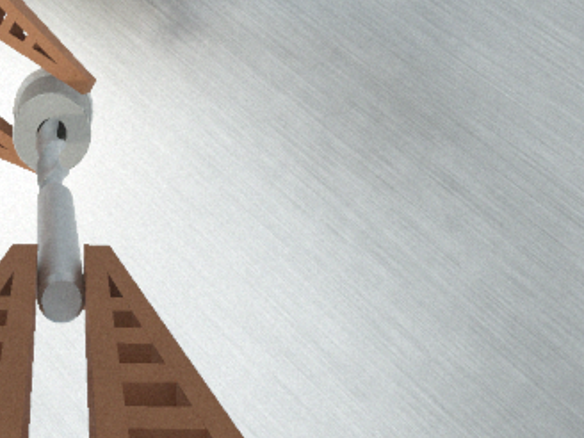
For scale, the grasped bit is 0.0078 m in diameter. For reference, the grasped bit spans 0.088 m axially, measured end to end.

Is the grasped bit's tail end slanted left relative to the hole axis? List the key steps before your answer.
Leading end at x=49, y=129
50 mm back along its center line: x=54, y=203
If it were straight, that would be at x=45, y=200
The difference has a component of 9.9 px right
At about 4.79 px/mm, that's 9.9 / 4.79 = 2.1 mm
Its tail end leans asin(2.1 / 50) = 2° that way, so its leading end points left
=> no
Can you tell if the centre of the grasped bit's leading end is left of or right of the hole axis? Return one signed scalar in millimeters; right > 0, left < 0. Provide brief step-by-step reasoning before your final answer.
Leading end at x=49, y=129, hole at x=51, y=133
Gap along the axis ≈ 0.2 mm
Pushed straight in, it lands at x=49, y=129
Its miss has a component of 2.2 px left
Scale that way ≈ 3.64 px/mm
Offset = 2.2 / 3.64 = 0.6 mm
=> -0.6
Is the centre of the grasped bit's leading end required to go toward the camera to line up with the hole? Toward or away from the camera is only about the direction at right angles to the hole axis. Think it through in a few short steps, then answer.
Leading end at x=49, y=129, hole at x=51, y=133
Gap along the axis ≈ 0.2 mm
Pushed straight in, it lands at x=49, y=129
Its miss has a component of 4.2 px toward the camera
Scale that way ≈ 3.74 px/mm
Offset = 4.2 / 3.74 = 1.1 mm
=> no
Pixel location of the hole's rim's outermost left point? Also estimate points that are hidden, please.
x=36, y=132
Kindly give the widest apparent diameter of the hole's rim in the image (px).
31 px
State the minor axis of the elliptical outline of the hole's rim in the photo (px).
30 px
